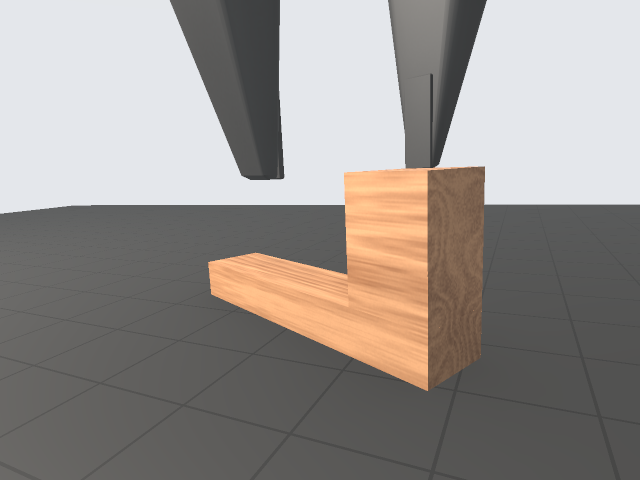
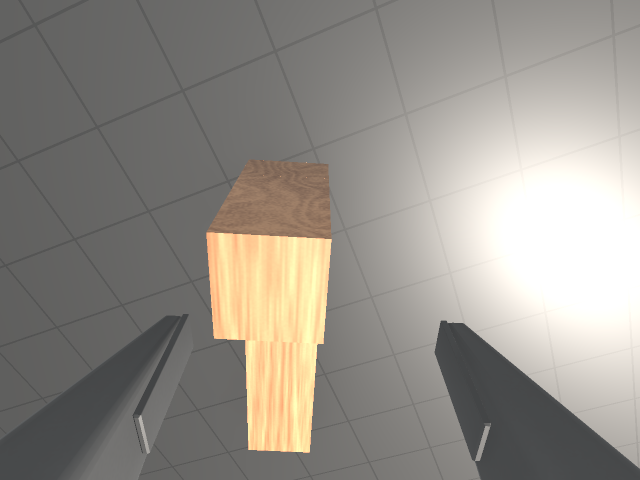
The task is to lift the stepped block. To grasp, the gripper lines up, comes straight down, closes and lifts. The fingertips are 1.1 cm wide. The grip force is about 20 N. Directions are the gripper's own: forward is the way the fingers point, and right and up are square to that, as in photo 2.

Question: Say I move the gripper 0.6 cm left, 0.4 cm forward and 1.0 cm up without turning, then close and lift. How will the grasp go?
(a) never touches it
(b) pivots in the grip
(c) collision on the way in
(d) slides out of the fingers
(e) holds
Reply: e

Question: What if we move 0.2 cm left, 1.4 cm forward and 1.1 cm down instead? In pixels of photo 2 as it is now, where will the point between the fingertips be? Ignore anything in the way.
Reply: (308, 331)

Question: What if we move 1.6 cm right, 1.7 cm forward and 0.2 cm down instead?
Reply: (368, 302)
